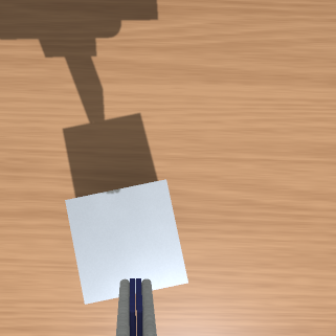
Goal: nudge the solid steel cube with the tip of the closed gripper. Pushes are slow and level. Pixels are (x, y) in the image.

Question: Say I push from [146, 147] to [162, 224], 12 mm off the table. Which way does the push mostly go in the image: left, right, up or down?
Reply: down

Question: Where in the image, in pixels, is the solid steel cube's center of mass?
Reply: [127, 234]

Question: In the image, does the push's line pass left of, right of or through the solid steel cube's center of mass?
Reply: Right of it

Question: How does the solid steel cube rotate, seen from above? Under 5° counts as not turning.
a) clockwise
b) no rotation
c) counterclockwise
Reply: a
